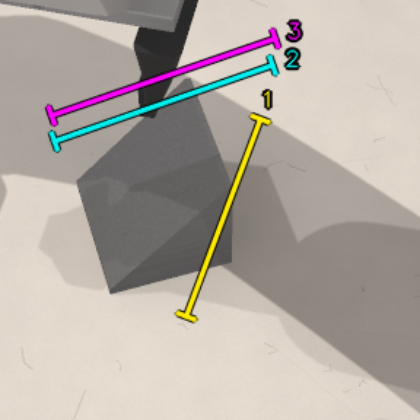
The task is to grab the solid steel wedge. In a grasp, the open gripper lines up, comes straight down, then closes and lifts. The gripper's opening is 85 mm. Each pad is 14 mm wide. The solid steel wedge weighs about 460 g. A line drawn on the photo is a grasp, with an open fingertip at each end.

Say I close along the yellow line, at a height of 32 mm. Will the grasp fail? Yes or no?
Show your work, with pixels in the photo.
Open fingertips: [186, 316] and [260, 119]
Way in: clear.
The fingers overlap it by 15 mm from their tips.
They meet a corner or a slope.
That's too steep for friction to hold.
Answer: Yes
